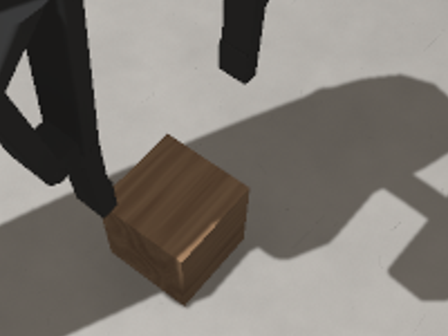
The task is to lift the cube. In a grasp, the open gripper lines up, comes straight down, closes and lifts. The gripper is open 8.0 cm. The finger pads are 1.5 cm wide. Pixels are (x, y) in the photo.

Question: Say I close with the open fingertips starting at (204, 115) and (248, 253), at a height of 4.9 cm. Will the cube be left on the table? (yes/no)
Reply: yes
